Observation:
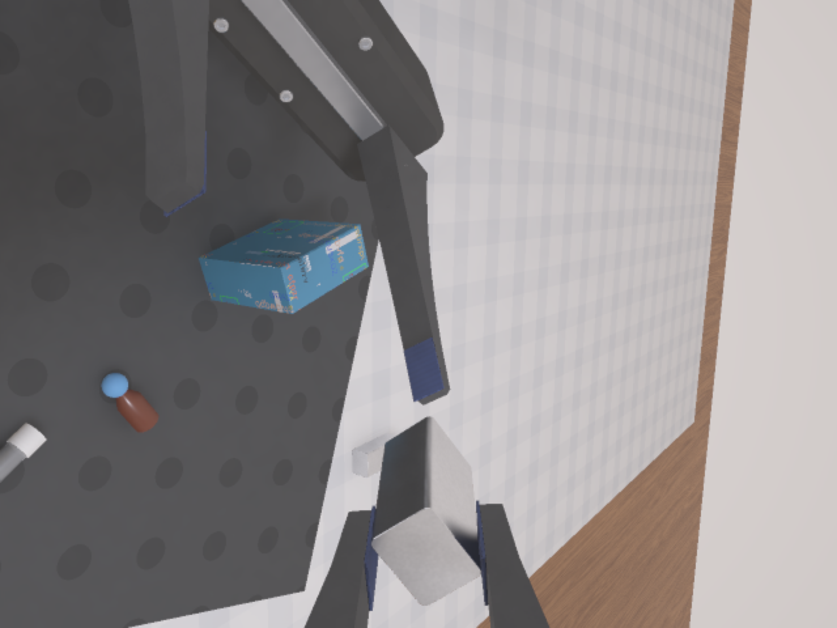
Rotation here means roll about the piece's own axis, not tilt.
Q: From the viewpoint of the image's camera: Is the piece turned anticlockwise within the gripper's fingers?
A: Yes
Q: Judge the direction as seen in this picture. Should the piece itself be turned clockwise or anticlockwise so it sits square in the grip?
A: Clockwise
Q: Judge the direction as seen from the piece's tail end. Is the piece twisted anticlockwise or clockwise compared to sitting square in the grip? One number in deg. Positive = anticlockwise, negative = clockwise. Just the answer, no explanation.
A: 31
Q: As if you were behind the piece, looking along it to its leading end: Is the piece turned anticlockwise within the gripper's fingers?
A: Yes
